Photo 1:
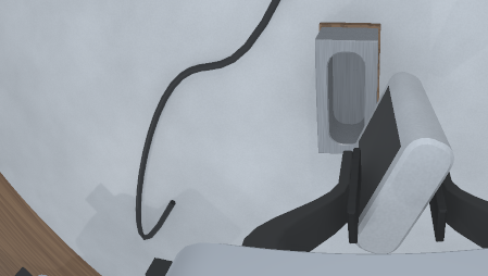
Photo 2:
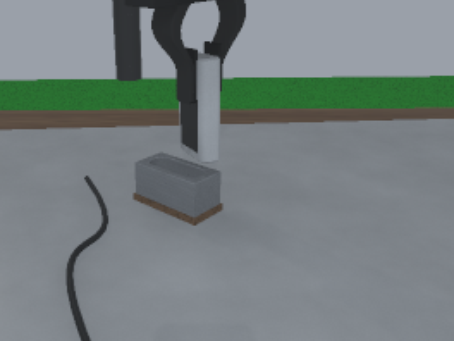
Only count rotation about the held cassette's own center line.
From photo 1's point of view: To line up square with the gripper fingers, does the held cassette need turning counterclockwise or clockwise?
Counterclockwise

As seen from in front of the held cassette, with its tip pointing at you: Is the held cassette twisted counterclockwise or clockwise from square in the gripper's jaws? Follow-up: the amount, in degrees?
Counterclockwise, 27°

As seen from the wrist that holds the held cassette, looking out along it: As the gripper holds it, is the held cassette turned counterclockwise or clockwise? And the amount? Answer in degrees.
Clockwise, 27°
